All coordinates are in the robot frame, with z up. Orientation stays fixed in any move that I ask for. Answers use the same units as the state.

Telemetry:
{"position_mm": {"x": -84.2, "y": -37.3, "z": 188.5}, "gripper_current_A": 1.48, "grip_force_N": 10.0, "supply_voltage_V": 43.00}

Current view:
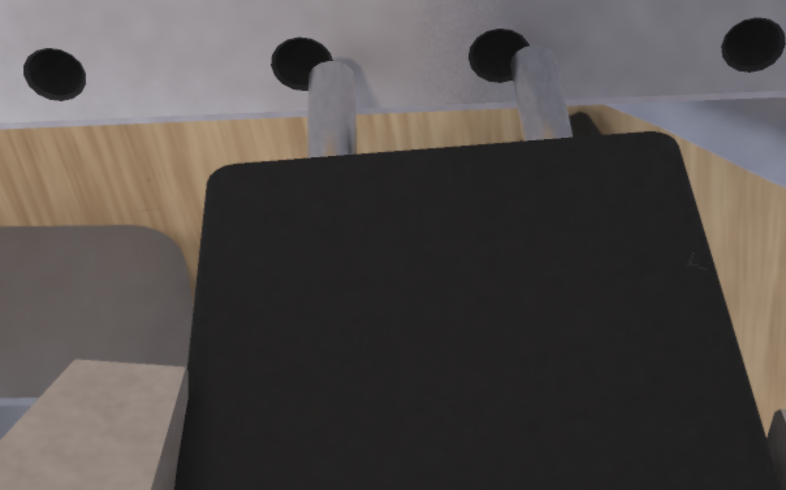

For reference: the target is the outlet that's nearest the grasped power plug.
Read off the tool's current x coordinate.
-84.2 mm
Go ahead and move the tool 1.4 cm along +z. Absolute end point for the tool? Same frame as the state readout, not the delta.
{"x": -84.2, "y": -37.3, "z": 202.5}
